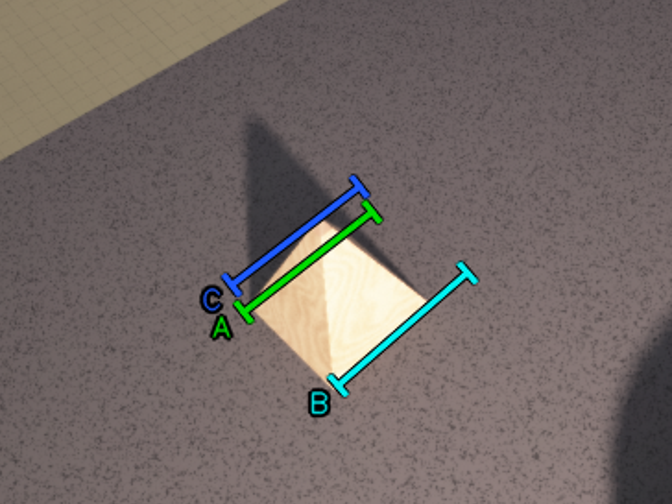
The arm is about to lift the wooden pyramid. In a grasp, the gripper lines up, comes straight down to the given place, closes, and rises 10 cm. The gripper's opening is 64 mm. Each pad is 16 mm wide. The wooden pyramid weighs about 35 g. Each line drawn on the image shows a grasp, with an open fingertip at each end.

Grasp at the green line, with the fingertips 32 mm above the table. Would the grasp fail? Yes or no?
No
